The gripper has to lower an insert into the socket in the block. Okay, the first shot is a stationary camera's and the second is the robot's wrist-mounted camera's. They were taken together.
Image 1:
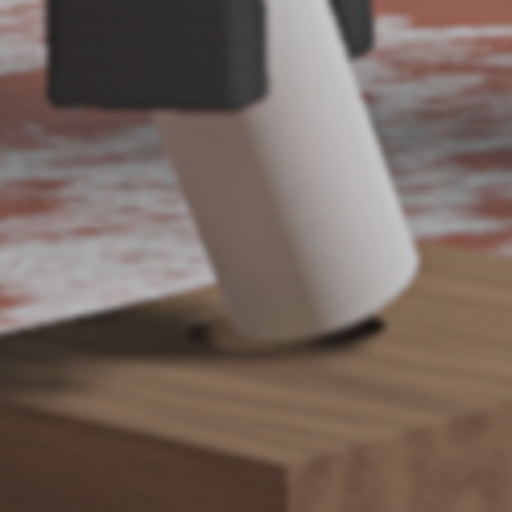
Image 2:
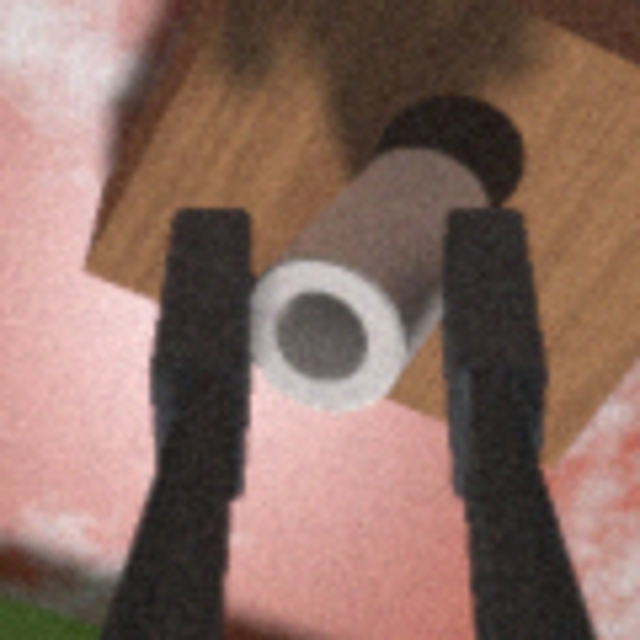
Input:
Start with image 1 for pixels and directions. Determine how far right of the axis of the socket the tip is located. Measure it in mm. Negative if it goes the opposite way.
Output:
2.7
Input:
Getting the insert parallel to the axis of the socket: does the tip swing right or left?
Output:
Left
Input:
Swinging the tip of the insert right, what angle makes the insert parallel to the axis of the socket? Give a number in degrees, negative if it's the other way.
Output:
-16
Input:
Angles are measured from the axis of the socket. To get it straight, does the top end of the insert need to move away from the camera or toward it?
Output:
Away
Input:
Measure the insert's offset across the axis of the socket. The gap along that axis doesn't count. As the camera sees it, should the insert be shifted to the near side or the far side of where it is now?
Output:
the far side
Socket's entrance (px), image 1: (286, 329)
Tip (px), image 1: (322, 286)
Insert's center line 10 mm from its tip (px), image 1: (277, 164)
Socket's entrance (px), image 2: (450, 161)
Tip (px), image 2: (420, 217)
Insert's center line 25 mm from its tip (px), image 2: (330, 324)
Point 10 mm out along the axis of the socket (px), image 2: (456, 218)
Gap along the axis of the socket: 3.8 mm
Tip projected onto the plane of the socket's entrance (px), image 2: (418, 196)
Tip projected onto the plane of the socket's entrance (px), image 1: (325, 339)
